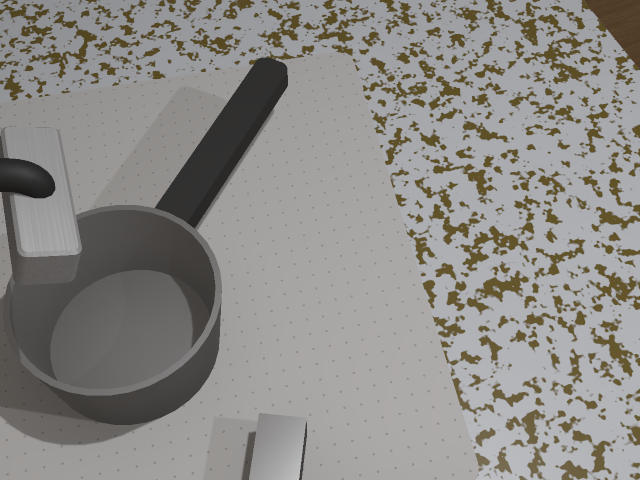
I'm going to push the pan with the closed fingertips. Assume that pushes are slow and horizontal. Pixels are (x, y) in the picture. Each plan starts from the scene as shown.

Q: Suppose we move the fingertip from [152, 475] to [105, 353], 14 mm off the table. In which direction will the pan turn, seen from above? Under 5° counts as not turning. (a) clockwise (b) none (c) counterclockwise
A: a

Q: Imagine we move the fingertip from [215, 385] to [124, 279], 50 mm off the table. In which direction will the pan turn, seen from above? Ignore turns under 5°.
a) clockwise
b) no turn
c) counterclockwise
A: b

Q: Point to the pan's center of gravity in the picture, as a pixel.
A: [135, 309]

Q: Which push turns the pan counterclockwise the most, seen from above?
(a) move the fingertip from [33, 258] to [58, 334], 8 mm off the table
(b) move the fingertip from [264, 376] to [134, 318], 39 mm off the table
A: (a)

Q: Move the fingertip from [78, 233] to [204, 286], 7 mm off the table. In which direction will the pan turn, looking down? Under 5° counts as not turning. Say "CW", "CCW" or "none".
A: CW

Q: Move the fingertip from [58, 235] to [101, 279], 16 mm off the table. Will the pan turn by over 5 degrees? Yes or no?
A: No
